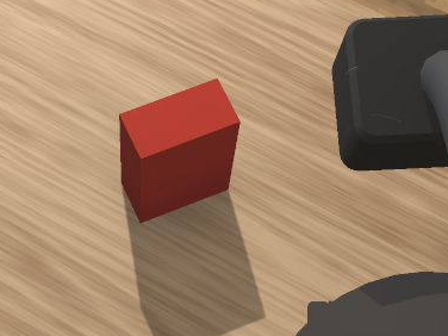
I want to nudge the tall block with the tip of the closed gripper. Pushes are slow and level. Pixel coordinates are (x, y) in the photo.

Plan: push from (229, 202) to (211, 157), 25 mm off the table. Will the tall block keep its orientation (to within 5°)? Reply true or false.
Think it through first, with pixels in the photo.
In the photo, it goes mostly up.
The center of mass is at (177, 154). Projected to the push's height, it's at (176, 167).
The push's line passes right of the center of mass.
Pushing up, right of the center of mass, turns it counterclockwise.
Answer: false
